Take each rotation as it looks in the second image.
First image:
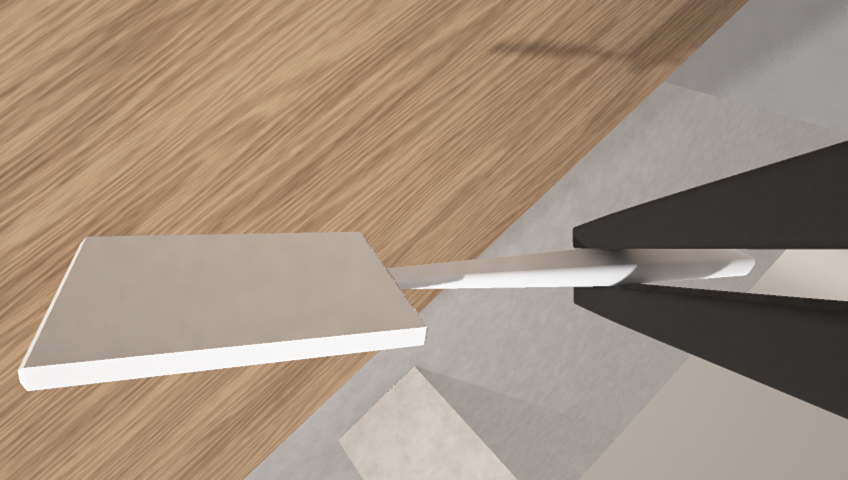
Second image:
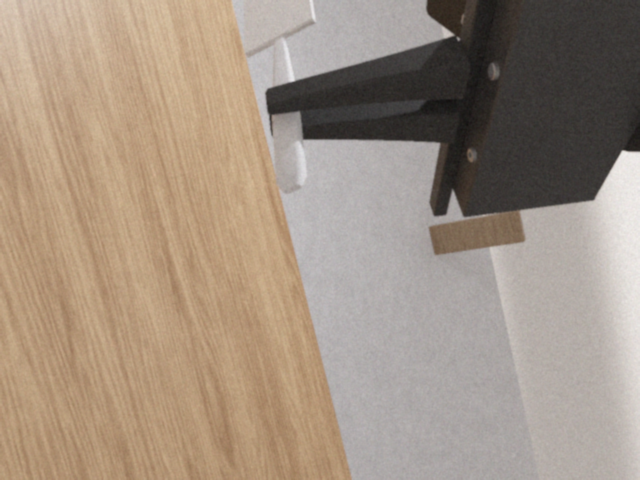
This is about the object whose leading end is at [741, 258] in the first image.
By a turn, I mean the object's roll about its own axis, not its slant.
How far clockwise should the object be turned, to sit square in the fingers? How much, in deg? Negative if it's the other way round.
24
